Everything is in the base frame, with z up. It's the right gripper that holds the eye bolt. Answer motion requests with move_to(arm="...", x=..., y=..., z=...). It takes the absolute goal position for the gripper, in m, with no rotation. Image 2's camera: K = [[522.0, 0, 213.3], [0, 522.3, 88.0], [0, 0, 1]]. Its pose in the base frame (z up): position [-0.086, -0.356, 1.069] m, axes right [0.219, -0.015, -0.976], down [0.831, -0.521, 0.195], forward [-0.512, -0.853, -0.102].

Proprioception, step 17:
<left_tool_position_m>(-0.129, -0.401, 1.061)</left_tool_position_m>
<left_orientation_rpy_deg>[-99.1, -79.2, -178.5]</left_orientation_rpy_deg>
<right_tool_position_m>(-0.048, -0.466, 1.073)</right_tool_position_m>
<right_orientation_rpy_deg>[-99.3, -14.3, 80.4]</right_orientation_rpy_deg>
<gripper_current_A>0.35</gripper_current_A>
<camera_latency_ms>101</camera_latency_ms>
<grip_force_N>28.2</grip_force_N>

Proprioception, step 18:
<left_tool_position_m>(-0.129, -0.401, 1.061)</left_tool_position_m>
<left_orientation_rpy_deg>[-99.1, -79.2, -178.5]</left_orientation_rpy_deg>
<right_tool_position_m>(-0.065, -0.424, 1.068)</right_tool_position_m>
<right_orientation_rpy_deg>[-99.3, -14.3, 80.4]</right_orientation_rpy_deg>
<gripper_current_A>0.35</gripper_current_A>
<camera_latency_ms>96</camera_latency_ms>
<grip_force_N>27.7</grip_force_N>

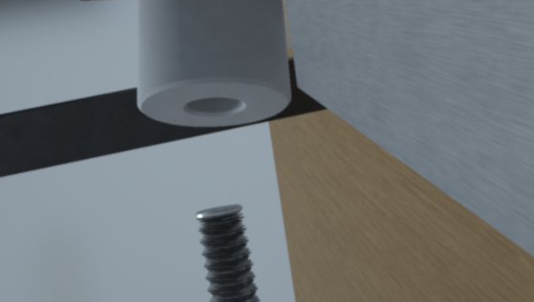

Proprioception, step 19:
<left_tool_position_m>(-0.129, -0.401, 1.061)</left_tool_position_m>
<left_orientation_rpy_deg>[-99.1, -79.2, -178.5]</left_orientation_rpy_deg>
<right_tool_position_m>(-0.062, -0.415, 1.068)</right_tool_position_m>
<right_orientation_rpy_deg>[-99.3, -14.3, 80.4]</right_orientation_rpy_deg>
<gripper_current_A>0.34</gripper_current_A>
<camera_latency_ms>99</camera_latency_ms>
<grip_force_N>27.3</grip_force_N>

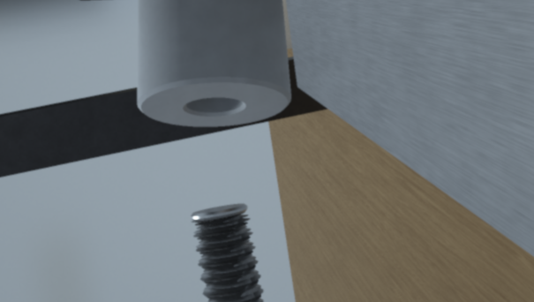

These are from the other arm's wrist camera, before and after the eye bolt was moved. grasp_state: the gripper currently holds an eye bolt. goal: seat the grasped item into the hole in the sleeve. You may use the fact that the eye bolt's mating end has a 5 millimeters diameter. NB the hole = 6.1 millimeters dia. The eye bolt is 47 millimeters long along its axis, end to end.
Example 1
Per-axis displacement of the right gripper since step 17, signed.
(-0.014, 0.051, -0.005)

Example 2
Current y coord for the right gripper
-0.415

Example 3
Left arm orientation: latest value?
[-99.1, -79.2, -178.5]
